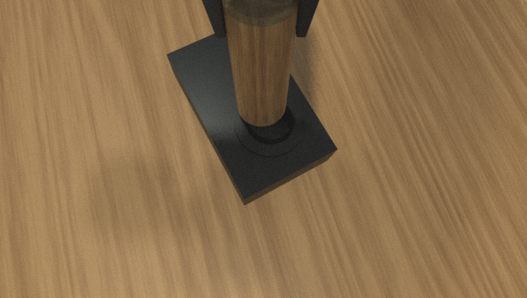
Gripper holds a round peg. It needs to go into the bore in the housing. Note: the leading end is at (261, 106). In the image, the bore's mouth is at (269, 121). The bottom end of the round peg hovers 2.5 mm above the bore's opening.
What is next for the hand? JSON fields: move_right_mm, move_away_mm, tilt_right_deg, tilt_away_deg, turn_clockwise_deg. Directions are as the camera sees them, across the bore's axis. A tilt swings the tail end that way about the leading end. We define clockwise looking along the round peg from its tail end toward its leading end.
{"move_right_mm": 5.3, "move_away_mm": -6.2, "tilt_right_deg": 4, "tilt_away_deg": -5, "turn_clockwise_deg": 0}
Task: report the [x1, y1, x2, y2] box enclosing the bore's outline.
[245, 98, 294, 144]
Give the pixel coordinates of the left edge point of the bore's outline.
(245, 117)
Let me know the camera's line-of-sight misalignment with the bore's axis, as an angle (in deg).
21
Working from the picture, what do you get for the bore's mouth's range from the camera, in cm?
17.3 cm
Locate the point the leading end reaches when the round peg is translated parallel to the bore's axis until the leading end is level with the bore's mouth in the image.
(261, 108)
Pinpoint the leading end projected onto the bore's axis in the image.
(270, 119)
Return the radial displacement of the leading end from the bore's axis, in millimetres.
8.2
